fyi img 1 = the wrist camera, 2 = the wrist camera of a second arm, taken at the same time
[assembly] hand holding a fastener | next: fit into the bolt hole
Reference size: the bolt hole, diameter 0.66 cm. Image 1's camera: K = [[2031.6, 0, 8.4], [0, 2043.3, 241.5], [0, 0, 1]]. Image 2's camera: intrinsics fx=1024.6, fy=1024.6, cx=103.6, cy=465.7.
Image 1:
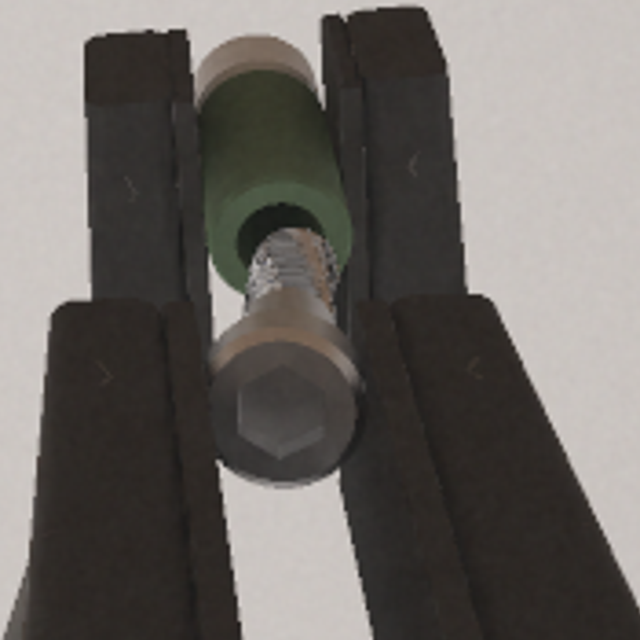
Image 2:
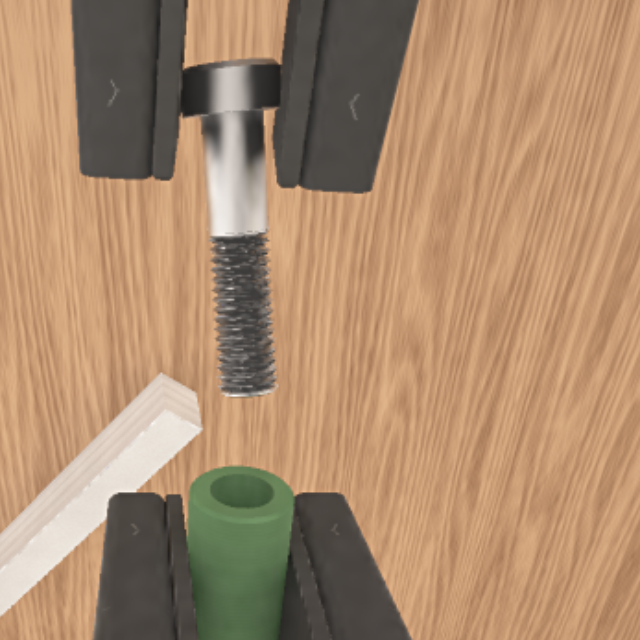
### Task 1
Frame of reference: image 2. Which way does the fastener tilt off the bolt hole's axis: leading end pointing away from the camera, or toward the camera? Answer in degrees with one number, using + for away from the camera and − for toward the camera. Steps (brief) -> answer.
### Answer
If it were straight, the fastener would be seen about 63° from end-on
It's seen about 77° from end-on
Its rear end leans 77 - 63 = 14° away from the camera, so its leading end points toward the camera
So: -14
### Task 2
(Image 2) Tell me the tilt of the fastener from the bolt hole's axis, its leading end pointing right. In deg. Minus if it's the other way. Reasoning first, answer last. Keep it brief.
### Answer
Leading end at (248, 391)
30 mm back along its center line: (229, 72)
If it were straight, that would be at (274, 75)
The difference has a component of 46.9 px left
At about 11.41 px/mm, that's 46.9 / 11.41 = 4.1 mm
Its rear end leans asin(4.1 / 30) = 8° that way, so its leading end points right
So: 8
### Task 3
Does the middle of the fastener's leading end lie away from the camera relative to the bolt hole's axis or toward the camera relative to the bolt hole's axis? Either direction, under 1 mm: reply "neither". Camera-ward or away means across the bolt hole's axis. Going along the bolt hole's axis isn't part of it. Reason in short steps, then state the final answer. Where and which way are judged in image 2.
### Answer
Image 2: leading end at (248, 391), bolt hole at (241, 490)
Image 1: leading end at (294, 268), bolt hole at (280, 242)
Let g be the gap along the axis, d the offset away from image 2's camera, and s the offset to the right in image 2
s ≈ -0.2 mm
In image 2 it looks 10.0 mm out along the axis: 0.85 g + 0.53 d = 10.0
In image 1 it looks 1.9 mm out along the axis: 0.48 g - 0.85 d + 0.23 s = 1.9
Solving: g = 9.8 mm, d = 3.2 mm
So: Away
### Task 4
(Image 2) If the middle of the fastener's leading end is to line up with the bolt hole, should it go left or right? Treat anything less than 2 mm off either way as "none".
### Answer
none
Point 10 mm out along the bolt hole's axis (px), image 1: (292, 310)
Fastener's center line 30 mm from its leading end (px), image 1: (281, 408)
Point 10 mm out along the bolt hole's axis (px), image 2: (249, 404)
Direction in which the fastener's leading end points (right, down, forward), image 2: [0.10, 0.95, 0.28]
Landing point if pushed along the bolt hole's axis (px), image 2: (241, 474)
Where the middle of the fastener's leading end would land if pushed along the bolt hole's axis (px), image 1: (282, 203)
